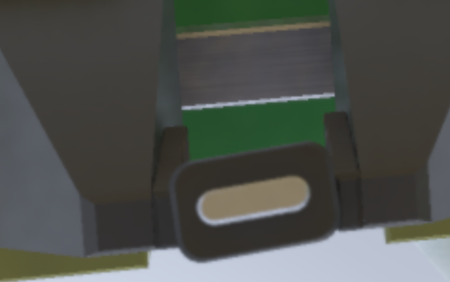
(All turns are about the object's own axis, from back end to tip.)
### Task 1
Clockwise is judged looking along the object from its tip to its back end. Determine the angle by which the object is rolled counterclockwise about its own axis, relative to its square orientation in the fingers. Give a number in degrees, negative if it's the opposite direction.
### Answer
5

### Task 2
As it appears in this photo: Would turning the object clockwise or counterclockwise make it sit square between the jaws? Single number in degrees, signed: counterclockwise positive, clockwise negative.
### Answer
-5

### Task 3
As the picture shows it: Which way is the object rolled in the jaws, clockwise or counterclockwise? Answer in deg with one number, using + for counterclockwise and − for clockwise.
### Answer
5
